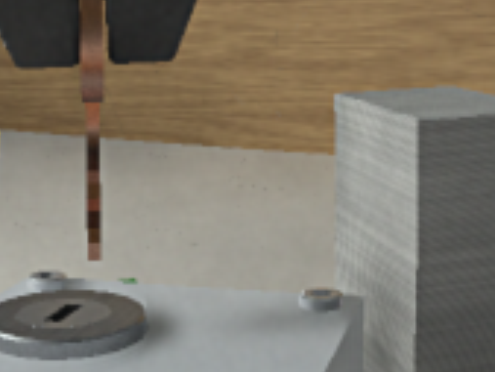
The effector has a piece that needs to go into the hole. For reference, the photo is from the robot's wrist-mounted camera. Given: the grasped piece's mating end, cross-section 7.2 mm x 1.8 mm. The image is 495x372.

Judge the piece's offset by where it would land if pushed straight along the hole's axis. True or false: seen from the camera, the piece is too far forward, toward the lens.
True
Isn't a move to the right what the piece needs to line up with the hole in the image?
No
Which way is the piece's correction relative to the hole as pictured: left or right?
Left
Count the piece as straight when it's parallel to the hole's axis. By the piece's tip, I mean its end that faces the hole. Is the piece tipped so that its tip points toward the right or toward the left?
Its tip points toward the left.
